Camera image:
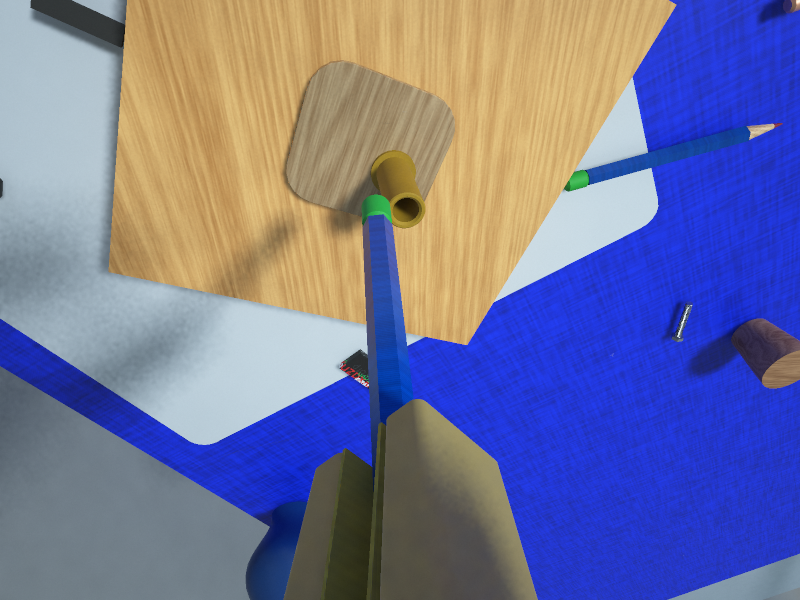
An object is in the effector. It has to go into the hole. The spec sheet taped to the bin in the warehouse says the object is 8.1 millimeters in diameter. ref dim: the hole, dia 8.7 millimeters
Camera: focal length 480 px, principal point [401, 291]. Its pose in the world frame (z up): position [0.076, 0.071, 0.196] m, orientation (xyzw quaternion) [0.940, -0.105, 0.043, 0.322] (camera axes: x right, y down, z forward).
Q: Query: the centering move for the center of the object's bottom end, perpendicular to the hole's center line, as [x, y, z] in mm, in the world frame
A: [9.2, -12.3, 0.0]
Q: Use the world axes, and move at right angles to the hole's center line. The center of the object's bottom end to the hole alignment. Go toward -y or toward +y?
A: -y
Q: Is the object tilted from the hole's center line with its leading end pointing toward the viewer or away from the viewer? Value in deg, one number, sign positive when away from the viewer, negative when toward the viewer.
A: -4
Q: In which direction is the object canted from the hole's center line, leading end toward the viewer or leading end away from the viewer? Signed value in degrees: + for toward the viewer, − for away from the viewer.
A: 4
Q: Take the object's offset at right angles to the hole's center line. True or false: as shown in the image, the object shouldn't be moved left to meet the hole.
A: True
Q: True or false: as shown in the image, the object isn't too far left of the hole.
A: False
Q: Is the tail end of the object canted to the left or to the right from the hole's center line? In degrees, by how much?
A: Left, 5 degrees
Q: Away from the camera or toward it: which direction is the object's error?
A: Toward the camera.
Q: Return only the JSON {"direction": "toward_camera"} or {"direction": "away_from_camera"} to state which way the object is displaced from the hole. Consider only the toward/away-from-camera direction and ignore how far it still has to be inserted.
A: {"direction": "toward_camera"}
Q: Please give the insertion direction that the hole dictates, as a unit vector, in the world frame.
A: [0.00, 0.00, -1.00]
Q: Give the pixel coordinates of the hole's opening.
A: [406, 211]
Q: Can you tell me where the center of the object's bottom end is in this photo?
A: [375, 205]
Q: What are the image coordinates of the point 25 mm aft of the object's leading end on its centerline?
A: [380, 260]
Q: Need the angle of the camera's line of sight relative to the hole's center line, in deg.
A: 29 degrees
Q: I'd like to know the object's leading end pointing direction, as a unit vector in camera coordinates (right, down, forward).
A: [-0.08, -0.68, 0.73]
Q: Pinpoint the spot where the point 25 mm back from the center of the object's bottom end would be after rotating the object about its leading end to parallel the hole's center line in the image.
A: [386, 252]
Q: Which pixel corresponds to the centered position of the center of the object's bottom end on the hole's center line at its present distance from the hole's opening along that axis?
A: [414, 234]
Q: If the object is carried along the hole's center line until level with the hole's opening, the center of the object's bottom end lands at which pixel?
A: [370, 183]
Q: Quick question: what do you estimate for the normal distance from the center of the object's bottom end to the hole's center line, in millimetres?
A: 15 mm
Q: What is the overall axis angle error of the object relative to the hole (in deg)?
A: 7 degrees
